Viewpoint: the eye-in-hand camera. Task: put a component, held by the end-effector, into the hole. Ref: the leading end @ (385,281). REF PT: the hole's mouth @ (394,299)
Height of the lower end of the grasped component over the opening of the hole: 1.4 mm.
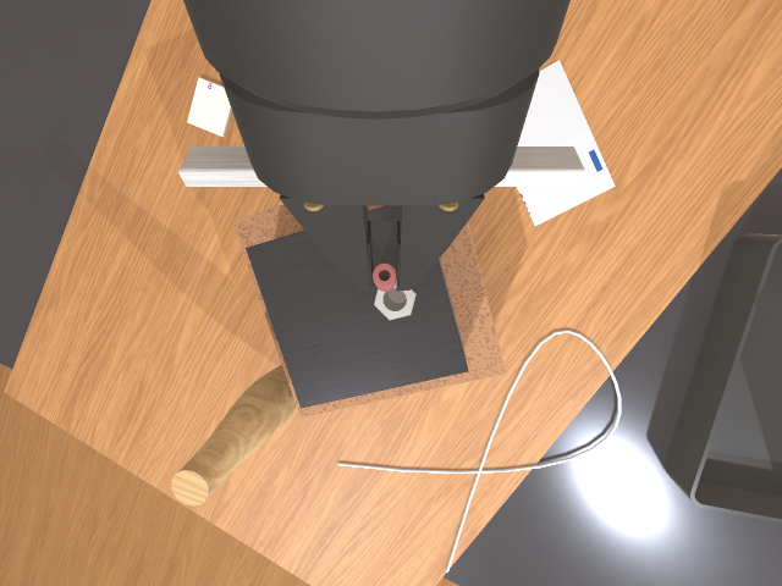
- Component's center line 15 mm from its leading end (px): (384,278)
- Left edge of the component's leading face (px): (375,281)
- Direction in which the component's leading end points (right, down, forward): [0.00, 0.05, 1.00]
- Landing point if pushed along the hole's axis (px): (385,280)
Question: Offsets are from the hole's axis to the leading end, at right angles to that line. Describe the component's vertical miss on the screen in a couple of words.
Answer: Too far up
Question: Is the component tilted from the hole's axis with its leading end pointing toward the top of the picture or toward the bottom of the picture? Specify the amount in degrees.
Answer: 14° down
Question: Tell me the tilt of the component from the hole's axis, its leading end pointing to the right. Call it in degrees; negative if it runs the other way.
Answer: -7
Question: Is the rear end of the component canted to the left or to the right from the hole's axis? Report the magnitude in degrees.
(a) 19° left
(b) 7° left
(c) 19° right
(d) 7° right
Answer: d
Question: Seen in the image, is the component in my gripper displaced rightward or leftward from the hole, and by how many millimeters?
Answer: Leftward, 4 mm
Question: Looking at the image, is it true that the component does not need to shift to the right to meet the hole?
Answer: No
